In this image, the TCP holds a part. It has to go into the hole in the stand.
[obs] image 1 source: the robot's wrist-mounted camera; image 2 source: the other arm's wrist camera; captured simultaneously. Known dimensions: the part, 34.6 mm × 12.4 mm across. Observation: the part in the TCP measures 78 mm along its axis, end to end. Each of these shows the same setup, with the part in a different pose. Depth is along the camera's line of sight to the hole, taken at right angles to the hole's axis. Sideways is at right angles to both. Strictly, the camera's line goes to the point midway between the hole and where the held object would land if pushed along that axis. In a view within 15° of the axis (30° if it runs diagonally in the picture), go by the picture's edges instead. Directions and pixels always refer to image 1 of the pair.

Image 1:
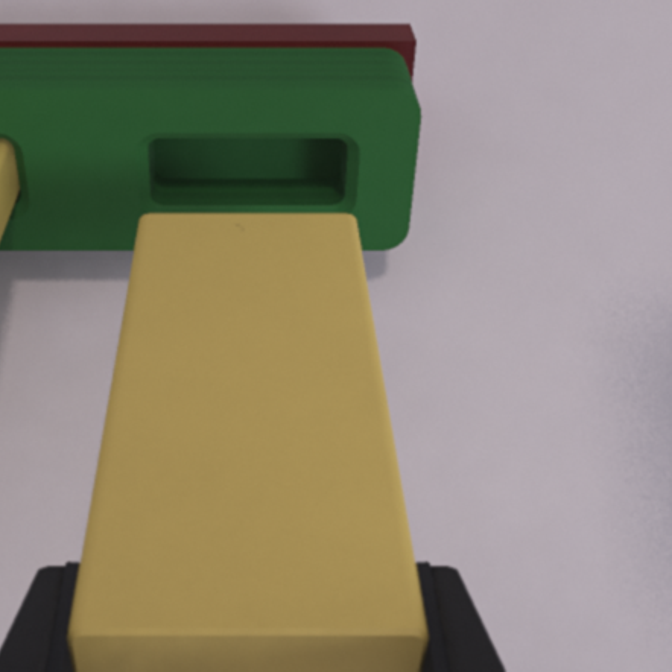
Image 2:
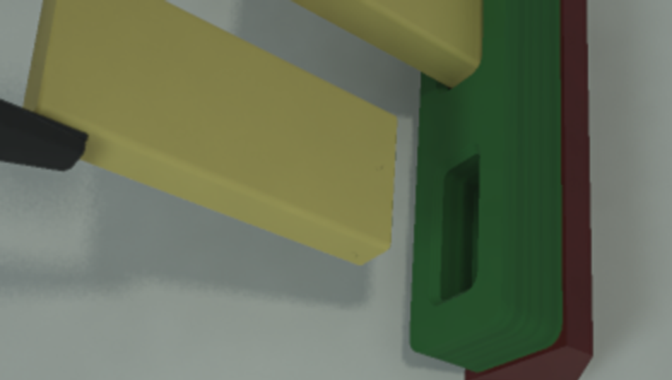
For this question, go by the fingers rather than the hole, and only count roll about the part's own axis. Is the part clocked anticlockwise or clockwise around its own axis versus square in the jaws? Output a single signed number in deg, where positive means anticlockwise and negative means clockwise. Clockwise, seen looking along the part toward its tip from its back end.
0
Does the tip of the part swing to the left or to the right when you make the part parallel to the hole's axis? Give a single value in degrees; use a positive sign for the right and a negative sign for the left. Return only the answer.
0
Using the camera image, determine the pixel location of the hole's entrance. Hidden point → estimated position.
(247, 177)
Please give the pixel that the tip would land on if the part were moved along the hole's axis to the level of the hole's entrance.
(247, 177)
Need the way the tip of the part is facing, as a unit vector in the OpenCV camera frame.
[0.00, -0.57, 0.82]

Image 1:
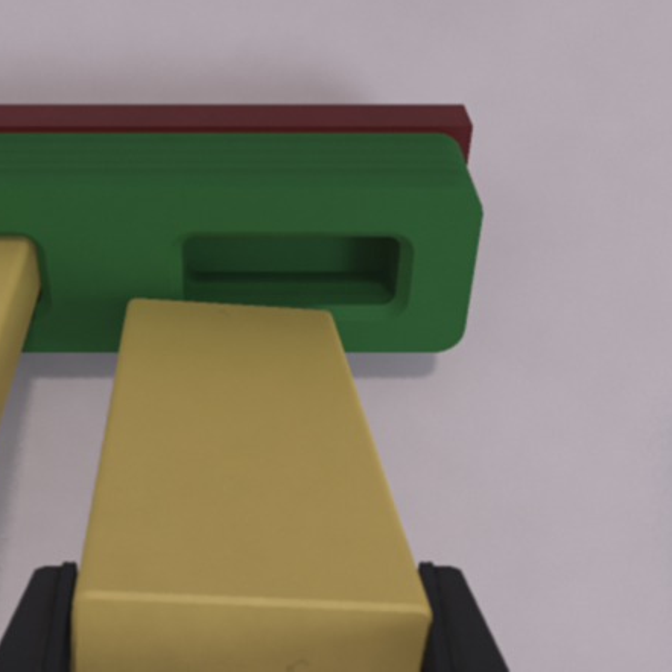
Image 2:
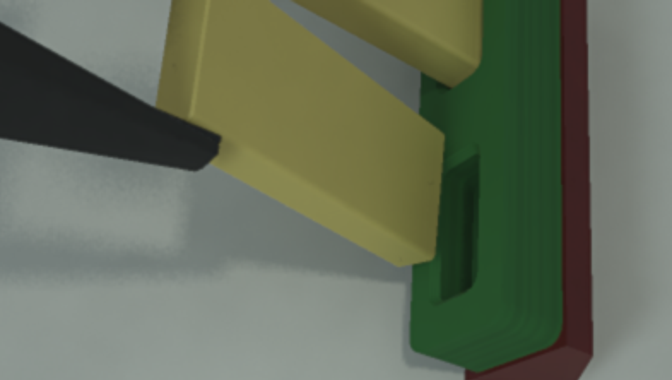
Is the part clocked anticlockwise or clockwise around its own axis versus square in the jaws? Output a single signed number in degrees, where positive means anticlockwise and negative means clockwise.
-5
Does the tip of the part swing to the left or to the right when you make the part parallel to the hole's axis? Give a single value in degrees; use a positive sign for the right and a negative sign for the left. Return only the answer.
3
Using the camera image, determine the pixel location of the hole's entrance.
(290, 278)
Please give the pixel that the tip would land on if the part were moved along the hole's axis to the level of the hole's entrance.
(228, 330)
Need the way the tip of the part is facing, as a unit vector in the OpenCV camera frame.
[-0.05, -0.35, 0.94]

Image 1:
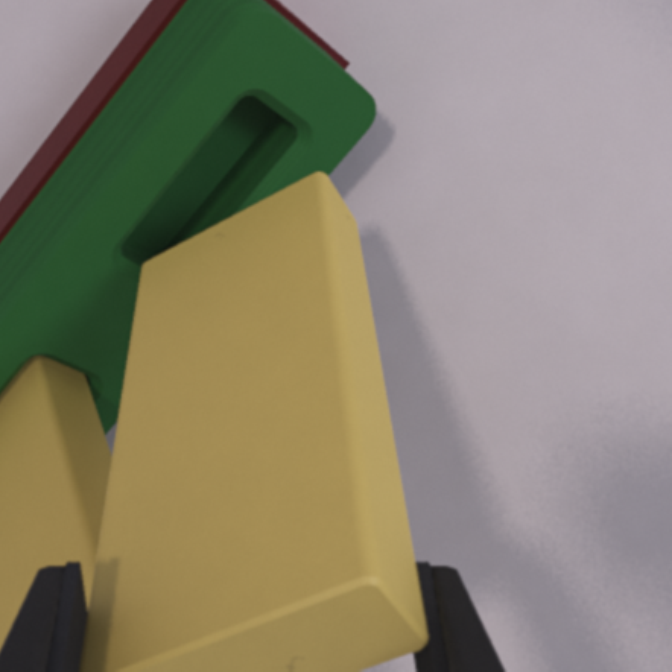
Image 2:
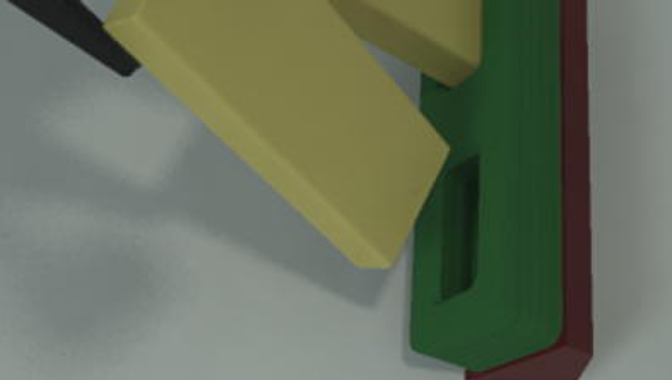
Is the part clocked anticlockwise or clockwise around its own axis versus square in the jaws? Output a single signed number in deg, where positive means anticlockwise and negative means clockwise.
31
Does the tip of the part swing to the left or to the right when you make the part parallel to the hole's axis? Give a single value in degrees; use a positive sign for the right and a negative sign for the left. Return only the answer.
-17
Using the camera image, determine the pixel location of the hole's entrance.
(212, 197)
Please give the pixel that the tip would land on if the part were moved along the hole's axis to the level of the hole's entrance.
(221, 204)
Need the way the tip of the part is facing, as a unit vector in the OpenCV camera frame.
[0.00, -0.57, 0.82]
